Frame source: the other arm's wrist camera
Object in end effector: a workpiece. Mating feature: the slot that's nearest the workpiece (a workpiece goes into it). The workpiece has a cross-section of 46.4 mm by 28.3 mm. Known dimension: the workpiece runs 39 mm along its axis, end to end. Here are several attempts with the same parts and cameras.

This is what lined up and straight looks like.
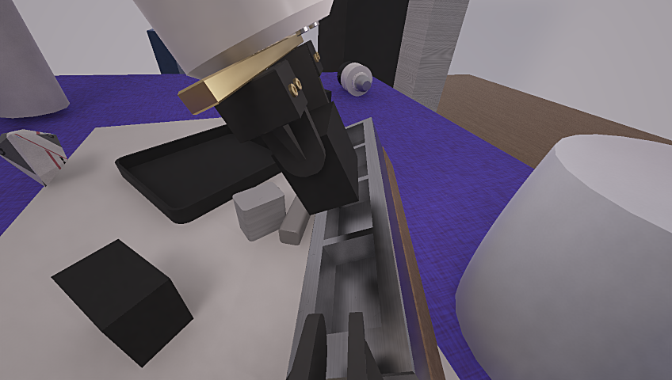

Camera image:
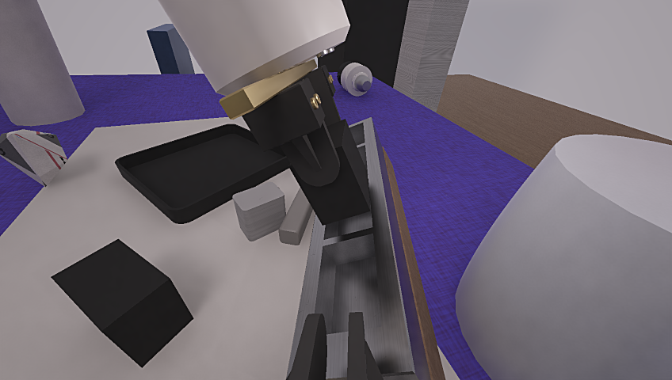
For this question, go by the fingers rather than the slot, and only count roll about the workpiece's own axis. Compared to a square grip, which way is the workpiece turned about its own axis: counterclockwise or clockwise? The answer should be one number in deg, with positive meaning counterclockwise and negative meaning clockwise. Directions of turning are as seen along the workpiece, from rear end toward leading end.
0
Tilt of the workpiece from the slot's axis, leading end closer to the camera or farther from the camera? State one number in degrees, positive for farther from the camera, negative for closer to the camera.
-5
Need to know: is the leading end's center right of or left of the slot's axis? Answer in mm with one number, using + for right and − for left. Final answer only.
2.6

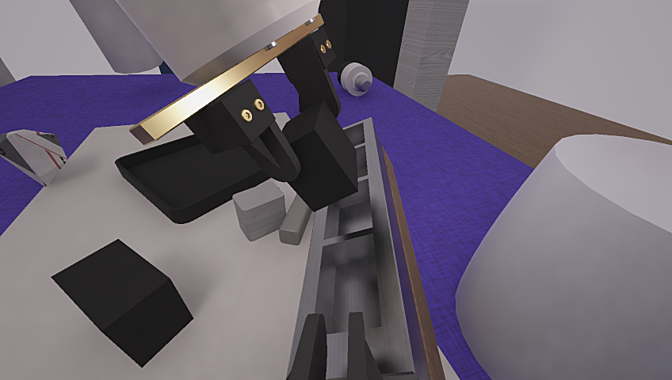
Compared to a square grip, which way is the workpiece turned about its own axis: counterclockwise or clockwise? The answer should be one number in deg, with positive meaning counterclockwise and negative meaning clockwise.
21
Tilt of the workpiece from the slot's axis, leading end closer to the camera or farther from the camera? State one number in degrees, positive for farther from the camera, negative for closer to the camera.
-3
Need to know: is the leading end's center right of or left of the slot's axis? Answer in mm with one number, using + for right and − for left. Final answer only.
1.9
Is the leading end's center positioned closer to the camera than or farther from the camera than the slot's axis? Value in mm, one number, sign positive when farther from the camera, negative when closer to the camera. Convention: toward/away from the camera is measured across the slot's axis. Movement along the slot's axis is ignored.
2.9

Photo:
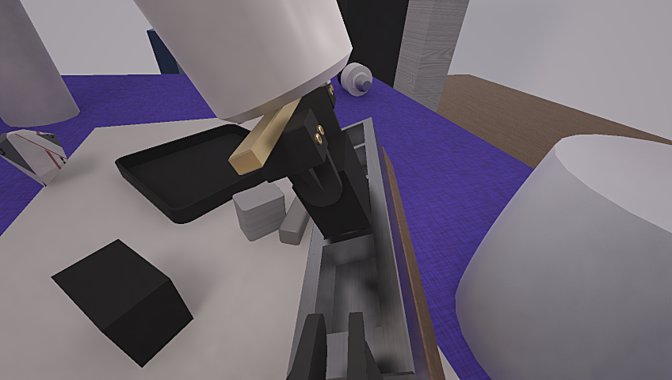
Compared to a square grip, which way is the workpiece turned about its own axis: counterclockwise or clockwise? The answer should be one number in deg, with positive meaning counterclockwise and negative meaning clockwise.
0
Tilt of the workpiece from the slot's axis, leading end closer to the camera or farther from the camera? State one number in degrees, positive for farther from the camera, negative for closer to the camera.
0
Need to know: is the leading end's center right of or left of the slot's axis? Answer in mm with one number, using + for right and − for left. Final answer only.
0.1
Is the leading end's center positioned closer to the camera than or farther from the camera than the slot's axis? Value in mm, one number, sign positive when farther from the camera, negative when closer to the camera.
0.0

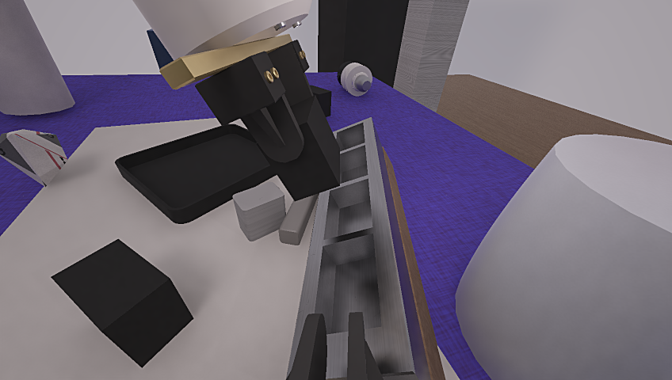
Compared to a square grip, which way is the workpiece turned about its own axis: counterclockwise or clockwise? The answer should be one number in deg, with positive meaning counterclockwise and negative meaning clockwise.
2
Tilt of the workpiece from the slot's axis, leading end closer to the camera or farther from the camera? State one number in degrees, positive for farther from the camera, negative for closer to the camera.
0
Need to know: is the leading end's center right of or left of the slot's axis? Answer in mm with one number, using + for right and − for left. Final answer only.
-5.8
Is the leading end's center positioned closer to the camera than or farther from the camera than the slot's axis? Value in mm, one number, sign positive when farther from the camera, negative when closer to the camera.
14.0

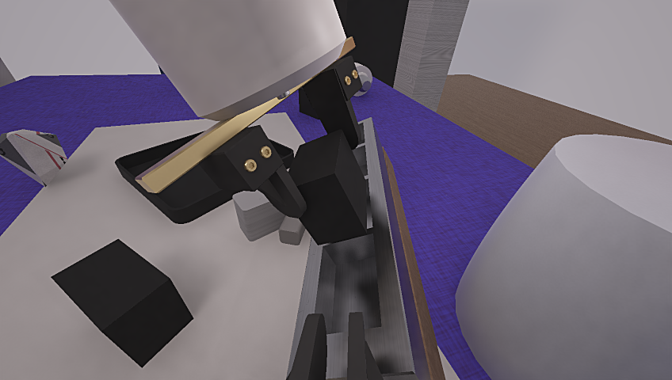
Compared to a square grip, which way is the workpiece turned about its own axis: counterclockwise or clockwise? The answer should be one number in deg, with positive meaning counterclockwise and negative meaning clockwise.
28
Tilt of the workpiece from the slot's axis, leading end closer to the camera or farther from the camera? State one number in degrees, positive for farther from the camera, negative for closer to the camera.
0
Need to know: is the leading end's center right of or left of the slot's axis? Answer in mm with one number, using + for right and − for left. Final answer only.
-3.2
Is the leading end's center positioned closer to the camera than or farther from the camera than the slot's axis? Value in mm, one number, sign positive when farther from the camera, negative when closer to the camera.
-9.3

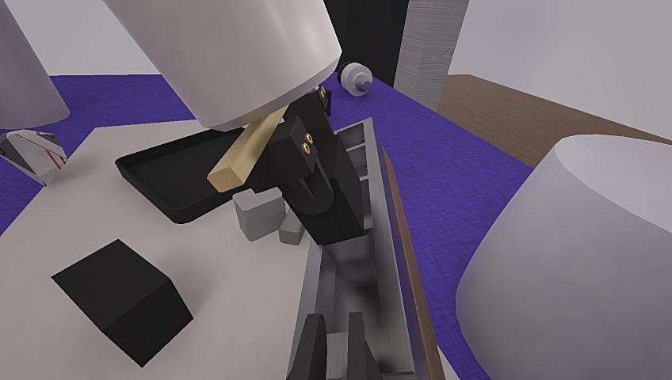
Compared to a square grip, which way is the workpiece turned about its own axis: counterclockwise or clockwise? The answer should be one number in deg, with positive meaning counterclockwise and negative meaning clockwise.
0
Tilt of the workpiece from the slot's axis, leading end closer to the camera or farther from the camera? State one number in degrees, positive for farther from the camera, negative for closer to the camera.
1
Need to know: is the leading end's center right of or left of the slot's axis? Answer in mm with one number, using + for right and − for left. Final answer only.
-5.2
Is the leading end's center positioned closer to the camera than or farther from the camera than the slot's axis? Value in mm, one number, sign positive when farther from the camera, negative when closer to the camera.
-3.3

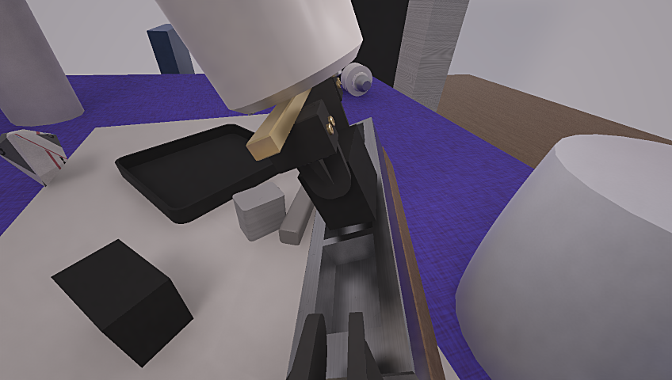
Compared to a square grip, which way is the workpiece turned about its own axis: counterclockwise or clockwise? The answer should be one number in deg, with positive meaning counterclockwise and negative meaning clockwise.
-5
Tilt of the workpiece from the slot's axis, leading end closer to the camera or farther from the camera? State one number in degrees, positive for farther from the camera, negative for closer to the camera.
-2
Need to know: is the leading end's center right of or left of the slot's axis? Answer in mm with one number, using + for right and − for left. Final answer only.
6.1
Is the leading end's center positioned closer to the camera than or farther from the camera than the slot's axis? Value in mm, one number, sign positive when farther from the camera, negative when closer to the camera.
0.5
